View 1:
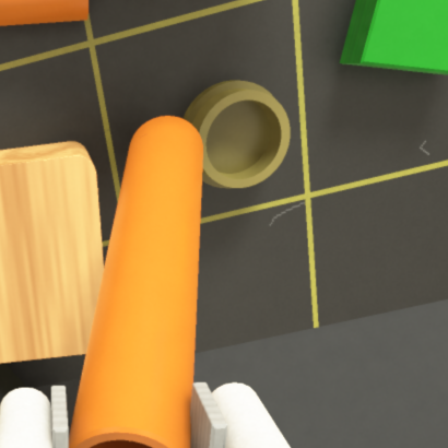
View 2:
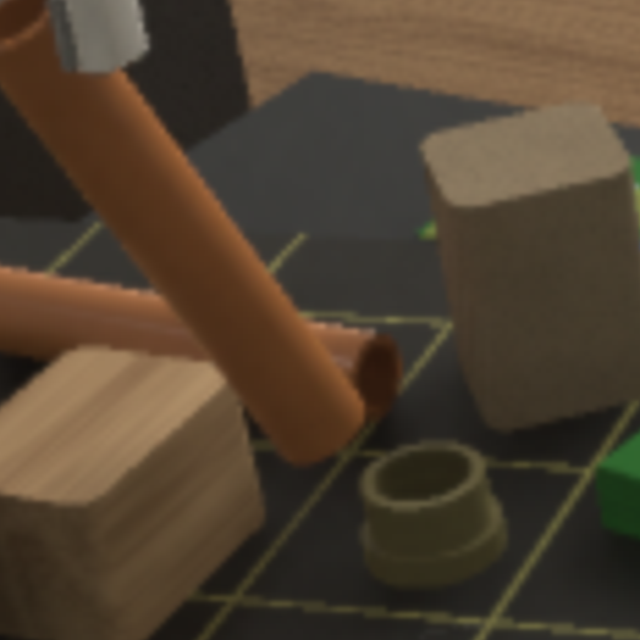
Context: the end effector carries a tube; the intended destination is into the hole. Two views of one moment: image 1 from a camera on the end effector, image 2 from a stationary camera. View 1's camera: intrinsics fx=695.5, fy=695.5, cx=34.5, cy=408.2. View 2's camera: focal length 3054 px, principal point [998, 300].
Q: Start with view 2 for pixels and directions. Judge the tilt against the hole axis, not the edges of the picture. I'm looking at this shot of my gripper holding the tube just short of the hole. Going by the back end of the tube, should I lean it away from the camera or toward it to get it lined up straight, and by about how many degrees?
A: Away from the camera, 7°

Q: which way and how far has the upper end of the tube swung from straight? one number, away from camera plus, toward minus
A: -7°

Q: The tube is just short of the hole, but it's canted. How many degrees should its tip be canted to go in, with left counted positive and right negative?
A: +20°

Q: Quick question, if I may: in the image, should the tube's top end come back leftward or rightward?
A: It should come back 20° rightward.

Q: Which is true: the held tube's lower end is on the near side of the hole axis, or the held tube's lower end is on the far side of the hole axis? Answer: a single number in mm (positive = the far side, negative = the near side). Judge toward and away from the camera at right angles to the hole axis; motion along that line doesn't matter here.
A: 14

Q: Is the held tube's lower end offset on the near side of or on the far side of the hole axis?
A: Far side

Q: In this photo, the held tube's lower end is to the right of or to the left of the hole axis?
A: Left

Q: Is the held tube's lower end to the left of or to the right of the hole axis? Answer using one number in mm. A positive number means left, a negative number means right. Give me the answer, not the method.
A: 18
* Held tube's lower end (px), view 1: [165, 152]
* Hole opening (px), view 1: [243, 140]
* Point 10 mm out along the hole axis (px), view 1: [253, 144]
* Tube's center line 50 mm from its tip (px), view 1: [153, 251]
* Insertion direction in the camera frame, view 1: [0.01, -0.45, 0.89]
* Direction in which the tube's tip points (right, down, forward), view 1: [0.19, -0.70, 0.69]
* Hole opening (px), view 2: [422, 474]
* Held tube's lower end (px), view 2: [323, 428]
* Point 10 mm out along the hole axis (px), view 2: [414, 433]
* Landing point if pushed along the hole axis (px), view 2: [329, 459]
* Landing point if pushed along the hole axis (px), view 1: [161, 149]
